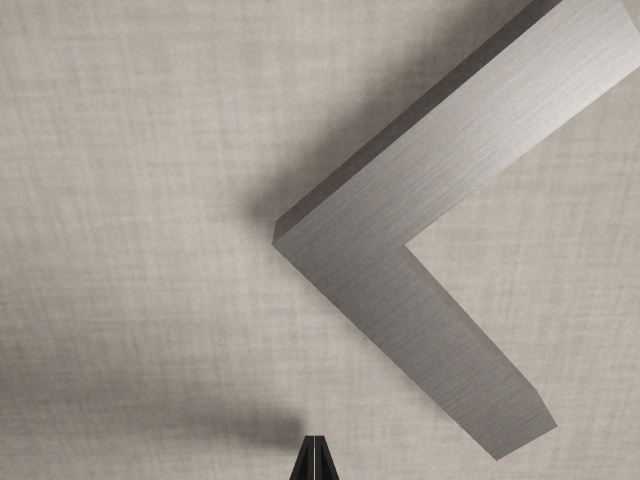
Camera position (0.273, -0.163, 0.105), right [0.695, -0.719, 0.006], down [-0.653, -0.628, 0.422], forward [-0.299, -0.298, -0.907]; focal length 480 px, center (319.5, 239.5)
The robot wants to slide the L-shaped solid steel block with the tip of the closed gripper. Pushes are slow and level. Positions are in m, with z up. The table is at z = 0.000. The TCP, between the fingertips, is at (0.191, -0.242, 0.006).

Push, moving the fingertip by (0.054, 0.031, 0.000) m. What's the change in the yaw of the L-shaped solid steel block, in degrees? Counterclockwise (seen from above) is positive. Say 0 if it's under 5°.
-12
